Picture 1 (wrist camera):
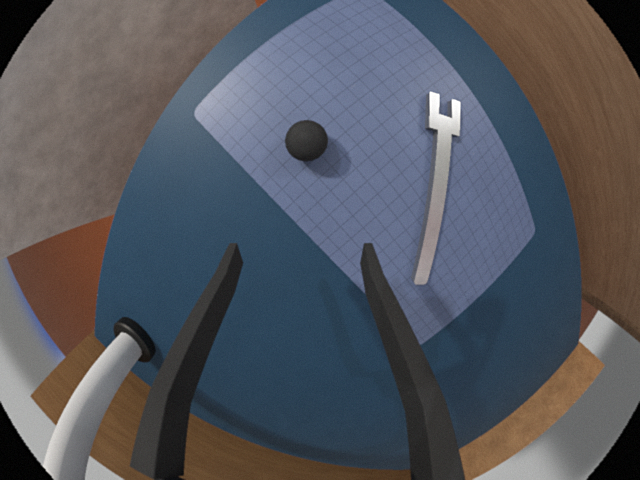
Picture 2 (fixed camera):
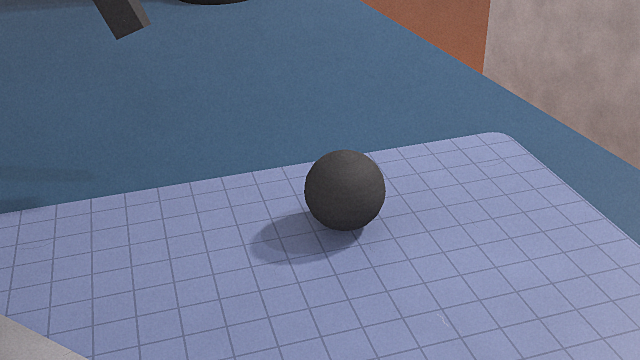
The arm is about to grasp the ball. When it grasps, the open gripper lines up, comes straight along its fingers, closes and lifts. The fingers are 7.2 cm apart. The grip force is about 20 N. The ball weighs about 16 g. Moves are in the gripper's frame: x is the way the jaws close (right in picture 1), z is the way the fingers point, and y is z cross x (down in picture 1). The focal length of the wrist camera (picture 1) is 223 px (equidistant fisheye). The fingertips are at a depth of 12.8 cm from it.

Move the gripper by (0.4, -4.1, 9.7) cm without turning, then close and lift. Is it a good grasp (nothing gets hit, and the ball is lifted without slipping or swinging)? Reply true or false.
true

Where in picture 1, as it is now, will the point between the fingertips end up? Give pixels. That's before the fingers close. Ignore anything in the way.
(309, 136)

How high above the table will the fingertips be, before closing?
2.5 cm

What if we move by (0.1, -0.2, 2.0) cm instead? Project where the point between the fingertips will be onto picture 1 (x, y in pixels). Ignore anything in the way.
(303, 228)

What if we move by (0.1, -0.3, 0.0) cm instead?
(300, 249)

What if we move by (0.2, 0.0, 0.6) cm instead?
(303, 247)

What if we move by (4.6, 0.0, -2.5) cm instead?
(386, 287)

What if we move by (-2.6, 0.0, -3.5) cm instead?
(243, 304)

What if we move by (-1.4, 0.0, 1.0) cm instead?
(278, 242)

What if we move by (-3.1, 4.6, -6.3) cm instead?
(250, 380)

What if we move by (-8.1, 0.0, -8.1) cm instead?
(129, 368)
